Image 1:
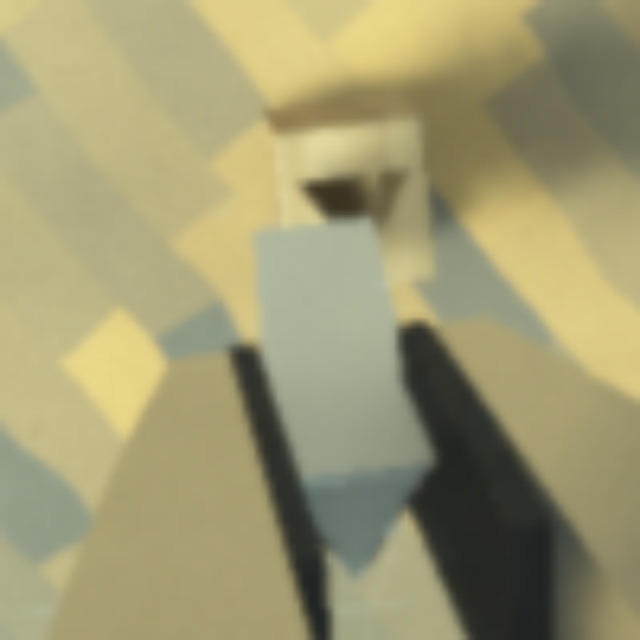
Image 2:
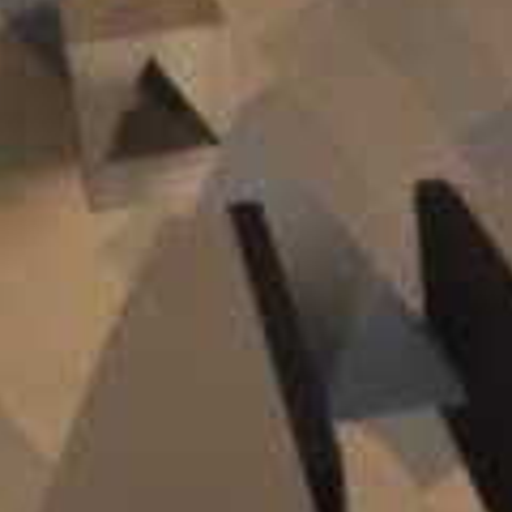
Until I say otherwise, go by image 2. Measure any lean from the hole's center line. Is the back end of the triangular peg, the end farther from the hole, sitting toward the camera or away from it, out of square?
Toward the camera

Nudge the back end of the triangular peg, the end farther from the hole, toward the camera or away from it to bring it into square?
Away from it

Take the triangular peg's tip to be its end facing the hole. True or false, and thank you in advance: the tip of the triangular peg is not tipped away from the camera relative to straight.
False

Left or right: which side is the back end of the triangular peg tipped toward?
Right

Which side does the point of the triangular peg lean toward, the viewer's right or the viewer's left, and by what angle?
The viewer's left, 5°

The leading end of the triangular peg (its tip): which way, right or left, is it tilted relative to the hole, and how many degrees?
Left, 5°

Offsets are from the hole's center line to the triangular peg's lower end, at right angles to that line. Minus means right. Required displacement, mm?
5.8 mm

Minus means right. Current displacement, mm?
-5.8 mm
